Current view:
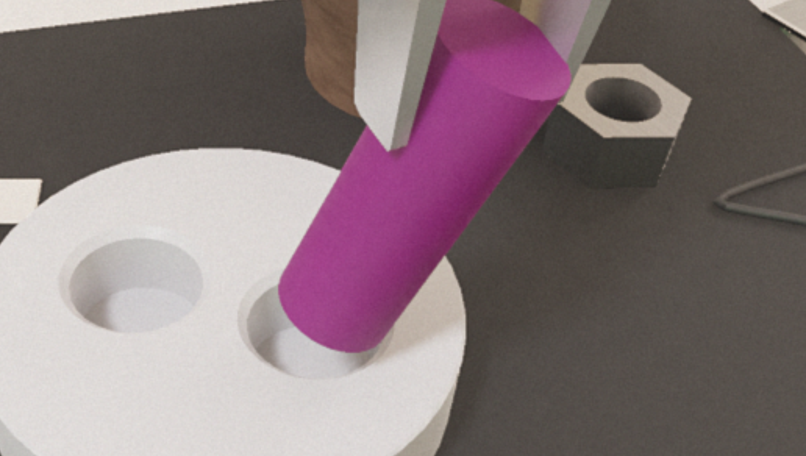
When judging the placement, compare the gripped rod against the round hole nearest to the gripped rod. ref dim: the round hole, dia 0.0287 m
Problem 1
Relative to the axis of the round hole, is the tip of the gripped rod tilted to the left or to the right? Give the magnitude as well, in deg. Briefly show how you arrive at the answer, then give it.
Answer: Tip at [334, 303]
50 mm back along its center line: [459, 112]
If it were straight, that would be at [354, 86]
The difference has a component of 107.6 px to the right
At about 6.27 px/mm, that's 107.6 / 6.27 = 17.2 mm
Its tail end leans asin(17.2 / 50) = 20° that way, so its tip points to the left
So: 20° left

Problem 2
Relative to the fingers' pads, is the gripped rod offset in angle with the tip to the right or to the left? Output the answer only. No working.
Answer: Left

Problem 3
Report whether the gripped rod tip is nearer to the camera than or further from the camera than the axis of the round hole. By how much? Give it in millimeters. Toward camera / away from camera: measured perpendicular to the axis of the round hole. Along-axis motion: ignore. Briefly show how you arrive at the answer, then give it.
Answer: Tip at [334, 303], round hole at [315, 319]
Gap along the axis ≈ 11.6 mm
Pushed straight in, it lands at [330, 343]
Its miss has a component of 22.9 px nearer to the camera
Scale that way ≈ 3.59 px/mm
Offset = 22.9 / 3.59 = 6.4 mm
So: 6.4 mm nearer

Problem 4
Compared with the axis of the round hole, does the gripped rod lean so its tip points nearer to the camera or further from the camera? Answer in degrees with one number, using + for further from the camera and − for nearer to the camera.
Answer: 1

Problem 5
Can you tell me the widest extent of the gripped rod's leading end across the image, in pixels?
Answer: 121

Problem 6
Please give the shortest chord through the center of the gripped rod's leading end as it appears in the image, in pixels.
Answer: 82

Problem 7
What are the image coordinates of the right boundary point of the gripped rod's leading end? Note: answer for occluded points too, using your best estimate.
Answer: [388, 322]

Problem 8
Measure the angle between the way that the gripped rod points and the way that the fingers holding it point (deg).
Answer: 18

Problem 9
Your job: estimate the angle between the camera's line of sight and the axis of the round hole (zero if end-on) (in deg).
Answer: 43

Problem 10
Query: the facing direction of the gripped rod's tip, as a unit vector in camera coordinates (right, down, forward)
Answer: [-0.37, 0.57, 0.73]

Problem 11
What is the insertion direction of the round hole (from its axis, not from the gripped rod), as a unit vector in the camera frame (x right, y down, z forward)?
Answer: [-0.03, 0.65, 0.76]
